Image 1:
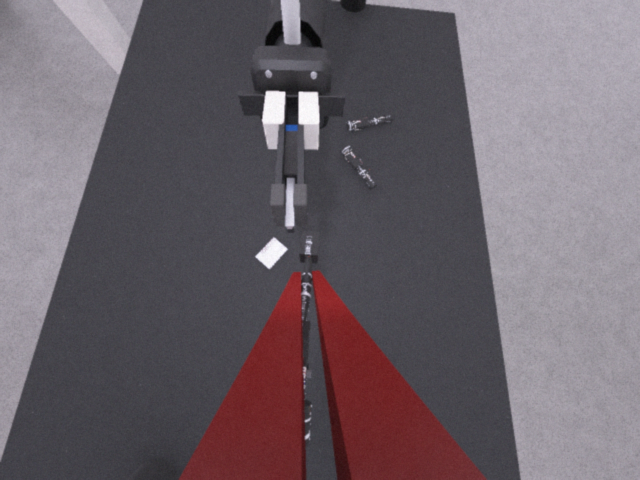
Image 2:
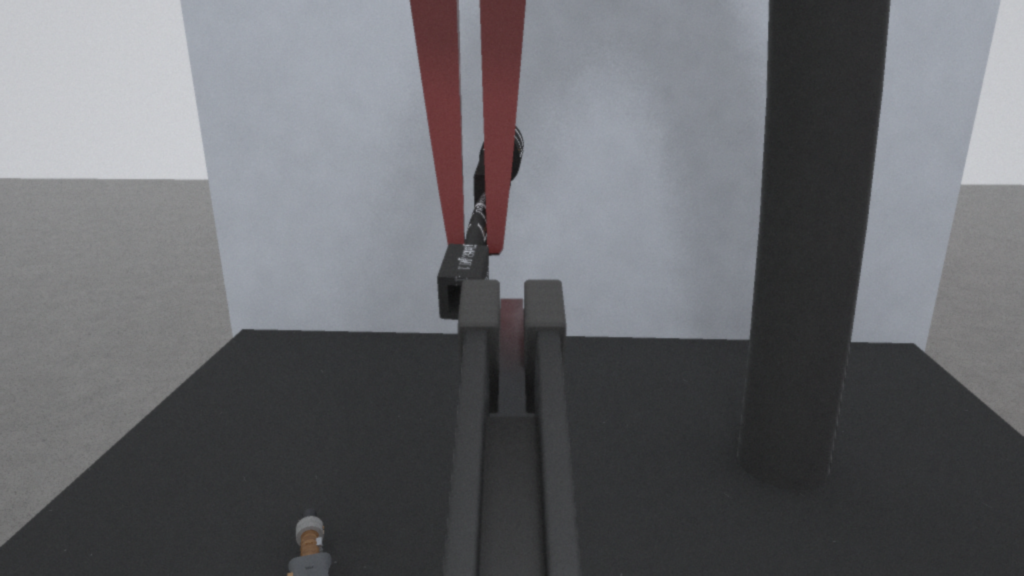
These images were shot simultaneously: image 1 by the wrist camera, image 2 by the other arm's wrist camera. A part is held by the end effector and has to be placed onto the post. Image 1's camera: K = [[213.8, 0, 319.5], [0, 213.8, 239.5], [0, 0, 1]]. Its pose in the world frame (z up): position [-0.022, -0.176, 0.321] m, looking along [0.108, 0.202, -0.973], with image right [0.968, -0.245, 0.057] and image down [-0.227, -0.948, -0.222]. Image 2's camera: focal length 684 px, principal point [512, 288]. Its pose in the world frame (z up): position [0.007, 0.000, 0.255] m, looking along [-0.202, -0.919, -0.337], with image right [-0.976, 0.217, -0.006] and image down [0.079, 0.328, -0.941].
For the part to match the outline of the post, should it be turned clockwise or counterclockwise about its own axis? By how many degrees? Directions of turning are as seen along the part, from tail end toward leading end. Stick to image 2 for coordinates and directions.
clockwise, 0.4 degrees
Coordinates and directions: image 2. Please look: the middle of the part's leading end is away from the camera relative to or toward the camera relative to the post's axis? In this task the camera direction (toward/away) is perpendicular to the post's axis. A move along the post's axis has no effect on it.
away
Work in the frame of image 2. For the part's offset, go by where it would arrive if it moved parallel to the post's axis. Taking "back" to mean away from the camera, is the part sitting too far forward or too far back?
too far back
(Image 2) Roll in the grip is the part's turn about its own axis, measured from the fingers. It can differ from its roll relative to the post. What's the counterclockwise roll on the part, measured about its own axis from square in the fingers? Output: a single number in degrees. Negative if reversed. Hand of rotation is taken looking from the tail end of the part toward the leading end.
0.9
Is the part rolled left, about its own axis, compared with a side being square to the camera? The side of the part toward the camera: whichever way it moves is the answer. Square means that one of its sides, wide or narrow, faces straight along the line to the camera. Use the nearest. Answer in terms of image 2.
yes
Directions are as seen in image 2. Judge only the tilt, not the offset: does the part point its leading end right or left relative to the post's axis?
left
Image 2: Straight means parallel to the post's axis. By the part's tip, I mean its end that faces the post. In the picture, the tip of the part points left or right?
left
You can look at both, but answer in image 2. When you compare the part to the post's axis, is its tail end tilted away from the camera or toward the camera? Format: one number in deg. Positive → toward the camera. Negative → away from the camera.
0.6
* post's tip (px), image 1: [290, 230]
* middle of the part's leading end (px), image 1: [310, 236]
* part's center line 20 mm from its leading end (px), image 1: [307, 268]
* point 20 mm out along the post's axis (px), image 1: [289, 262]
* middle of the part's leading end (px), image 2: [459, 299]
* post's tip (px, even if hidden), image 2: [512, 308]
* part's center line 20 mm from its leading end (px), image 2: [472, 254]
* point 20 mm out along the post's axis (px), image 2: [512, 261]
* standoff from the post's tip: 4 mm
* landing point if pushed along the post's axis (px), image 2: [458, 309]
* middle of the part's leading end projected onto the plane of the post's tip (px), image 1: [310, 230]
